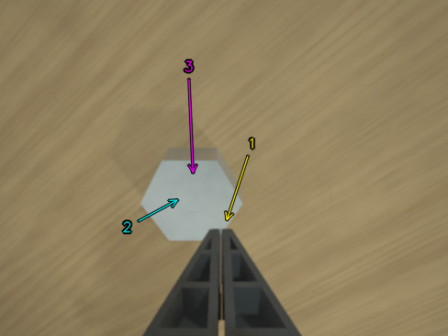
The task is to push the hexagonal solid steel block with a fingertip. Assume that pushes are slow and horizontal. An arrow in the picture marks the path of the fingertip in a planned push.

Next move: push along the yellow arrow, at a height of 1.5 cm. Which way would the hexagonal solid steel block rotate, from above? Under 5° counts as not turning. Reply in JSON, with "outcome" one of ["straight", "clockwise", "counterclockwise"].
{"outcome": "clockwise"}
